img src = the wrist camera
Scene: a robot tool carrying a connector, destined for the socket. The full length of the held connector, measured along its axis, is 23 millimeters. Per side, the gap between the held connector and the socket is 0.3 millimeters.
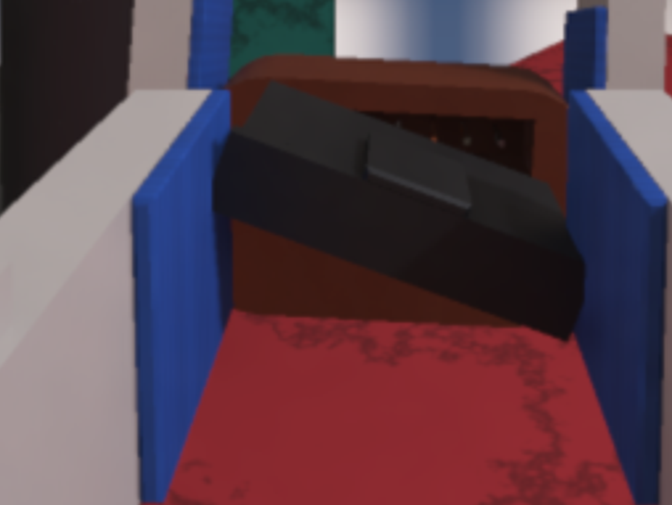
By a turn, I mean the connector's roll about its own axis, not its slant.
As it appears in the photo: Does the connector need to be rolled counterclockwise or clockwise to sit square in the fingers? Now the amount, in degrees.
21° counterclockwise
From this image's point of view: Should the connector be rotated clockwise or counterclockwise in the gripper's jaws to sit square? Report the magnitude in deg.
21° counterclockwise
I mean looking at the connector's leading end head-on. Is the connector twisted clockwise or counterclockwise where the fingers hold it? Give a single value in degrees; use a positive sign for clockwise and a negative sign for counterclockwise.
-21
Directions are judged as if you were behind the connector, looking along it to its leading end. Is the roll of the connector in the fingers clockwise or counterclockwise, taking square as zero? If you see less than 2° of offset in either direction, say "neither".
clockwise
